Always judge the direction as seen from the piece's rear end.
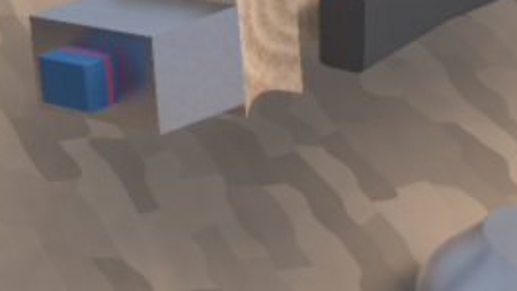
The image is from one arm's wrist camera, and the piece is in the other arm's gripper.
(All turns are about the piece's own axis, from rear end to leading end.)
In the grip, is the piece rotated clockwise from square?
yes
